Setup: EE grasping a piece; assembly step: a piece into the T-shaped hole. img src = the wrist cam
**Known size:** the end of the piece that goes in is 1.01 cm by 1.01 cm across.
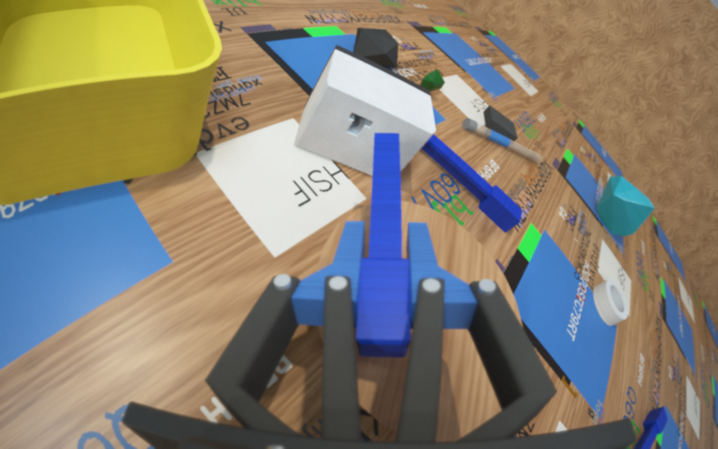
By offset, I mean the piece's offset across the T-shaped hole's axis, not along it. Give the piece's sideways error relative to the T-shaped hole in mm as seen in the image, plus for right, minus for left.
+13.3 mm
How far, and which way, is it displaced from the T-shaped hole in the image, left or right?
13.3 mm right
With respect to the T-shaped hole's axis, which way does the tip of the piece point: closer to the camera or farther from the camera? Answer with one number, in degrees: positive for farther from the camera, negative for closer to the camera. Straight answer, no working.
0
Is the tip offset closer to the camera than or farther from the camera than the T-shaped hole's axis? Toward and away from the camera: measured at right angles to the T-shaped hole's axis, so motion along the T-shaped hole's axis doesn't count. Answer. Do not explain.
closer
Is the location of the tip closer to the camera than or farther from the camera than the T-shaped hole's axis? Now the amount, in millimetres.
closer, 7.5 mm
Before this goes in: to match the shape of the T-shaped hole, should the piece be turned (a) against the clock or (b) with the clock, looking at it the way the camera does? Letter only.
b
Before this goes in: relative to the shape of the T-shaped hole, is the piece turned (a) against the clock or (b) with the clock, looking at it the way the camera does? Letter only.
a
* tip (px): (386, 142)
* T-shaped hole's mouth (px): (357, 125)
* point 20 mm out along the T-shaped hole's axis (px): (354, 153)
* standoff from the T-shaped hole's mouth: 19.9 mm
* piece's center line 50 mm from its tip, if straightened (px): (384, 241)
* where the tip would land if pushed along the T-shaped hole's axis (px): (387, 114)
